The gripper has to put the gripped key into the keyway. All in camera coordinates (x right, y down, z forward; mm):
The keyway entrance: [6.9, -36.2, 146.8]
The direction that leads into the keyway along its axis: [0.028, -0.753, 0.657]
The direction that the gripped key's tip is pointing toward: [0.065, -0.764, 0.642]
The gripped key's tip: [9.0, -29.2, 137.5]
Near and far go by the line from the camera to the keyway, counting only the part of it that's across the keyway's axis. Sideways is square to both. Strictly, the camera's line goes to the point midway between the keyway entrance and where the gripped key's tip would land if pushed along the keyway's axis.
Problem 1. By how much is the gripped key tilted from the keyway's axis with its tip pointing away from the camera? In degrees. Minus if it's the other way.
-1
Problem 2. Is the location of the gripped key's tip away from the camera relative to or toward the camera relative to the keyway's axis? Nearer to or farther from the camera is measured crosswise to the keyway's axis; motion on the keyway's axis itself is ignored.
toward
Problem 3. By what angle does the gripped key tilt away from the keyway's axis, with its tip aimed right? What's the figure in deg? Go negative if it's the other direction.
2
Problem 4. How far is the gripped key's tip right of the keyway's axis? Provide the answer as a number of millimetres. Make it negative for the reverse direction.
2.5
